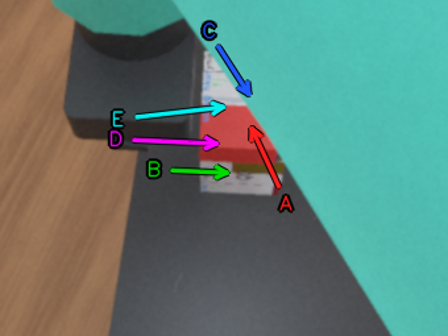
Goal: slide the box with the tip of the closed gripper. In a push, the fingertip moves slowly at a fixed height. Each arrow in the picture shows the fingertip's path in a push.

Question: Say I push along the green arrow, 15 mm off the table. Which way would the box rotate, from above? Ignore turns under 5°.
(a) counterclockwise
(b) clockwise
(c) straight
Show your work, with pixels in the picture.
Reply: The push goes from (172, 170) to (226, 172).
In the picture, it goes mostly right.
The center of mass is at (243, 126). Projected to the push's height, it's at (241, 140).
The push's line passes below the center of mass.
Pushing right, below the center of mass, turns it counterclockwise.
Answer: a
